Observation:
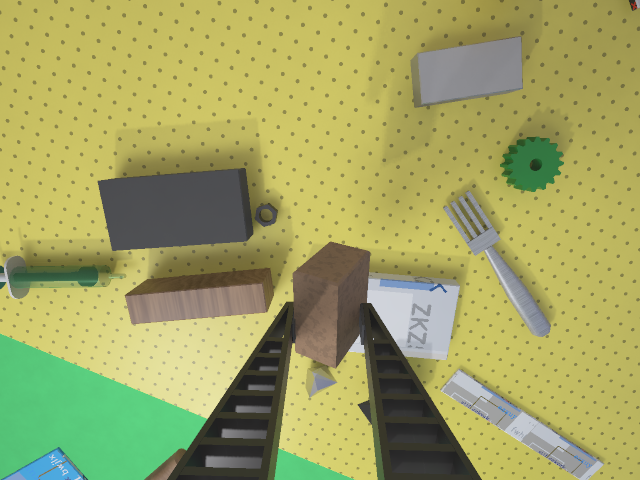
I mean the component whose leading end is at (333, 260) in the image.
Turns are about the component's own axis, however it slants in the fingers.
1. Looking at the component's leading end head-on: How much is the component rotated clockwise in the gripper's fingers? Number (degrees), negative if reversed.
27
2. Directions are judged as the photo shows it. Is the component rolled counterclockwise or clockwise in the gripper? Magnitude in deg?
27° clockwise
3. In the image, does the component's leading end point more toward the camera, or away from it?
Toward
